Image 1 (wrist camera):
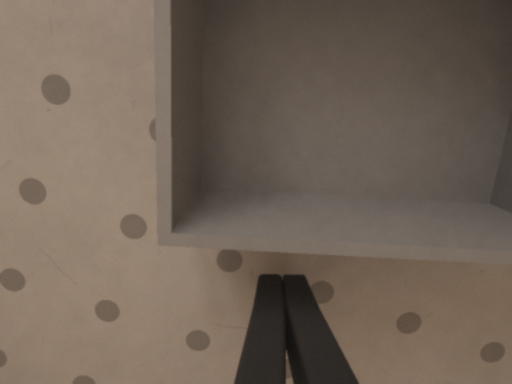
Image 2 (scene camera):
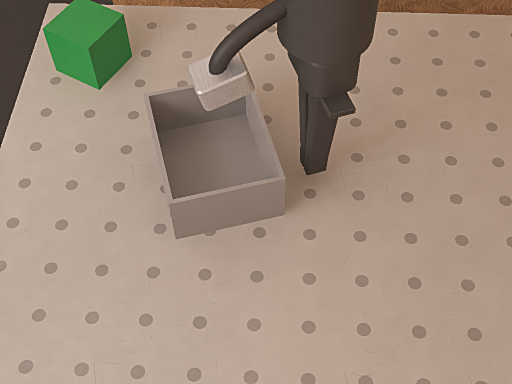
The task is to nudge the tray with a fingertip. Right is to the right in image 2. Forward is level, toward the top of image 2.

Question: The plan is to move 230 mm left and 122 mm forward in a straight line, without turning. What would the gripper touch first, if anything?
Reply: The tray
